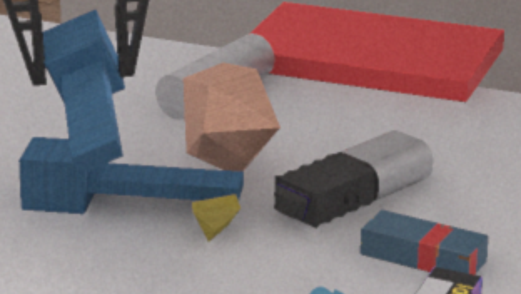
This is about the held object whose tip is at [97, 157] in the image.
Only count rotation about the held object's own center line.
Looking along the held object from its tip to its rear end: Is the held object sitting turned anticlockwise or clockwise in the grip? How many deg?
Anticlockwise, 22°
